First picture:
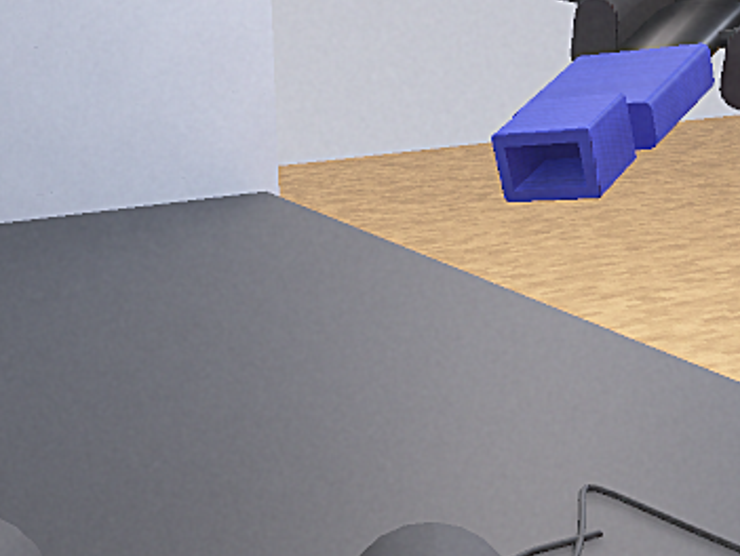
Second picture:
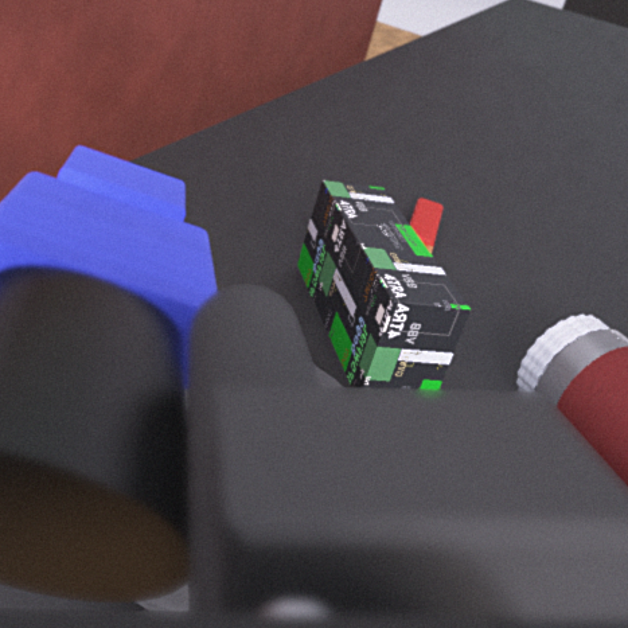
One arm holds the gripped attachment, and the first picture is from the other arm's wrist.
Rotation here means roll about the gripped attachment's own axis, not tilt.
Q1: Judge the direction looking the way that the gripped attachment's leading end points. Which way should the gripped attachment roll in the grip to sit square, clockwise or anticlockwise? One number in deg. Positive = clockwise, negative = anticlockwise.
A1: -18
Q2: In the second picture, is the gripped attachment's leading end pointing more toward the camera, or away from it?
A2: away
